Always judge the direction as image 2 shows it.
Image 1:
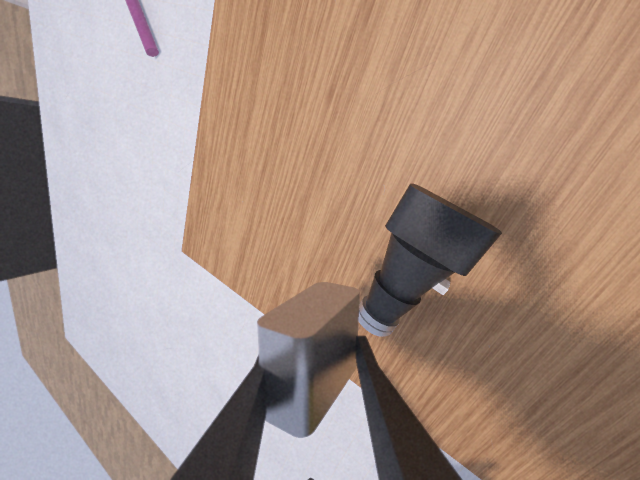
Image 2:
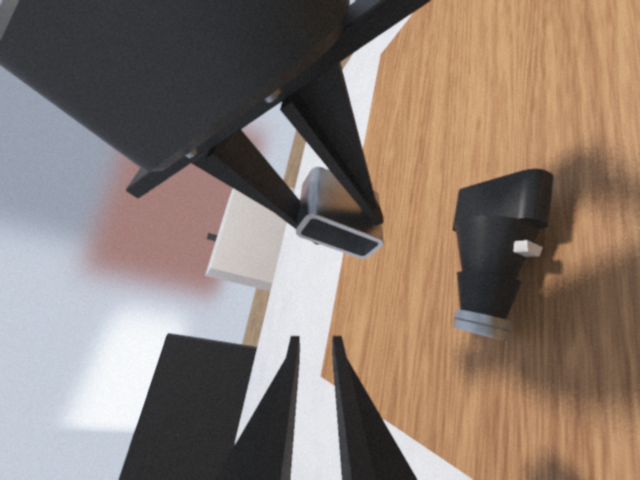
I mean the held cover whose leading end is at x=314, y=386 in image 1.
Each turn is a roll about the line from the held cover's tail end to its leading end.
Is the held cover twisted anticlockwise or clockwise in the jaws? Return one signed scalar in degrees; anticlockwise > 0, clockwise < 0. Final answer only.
30
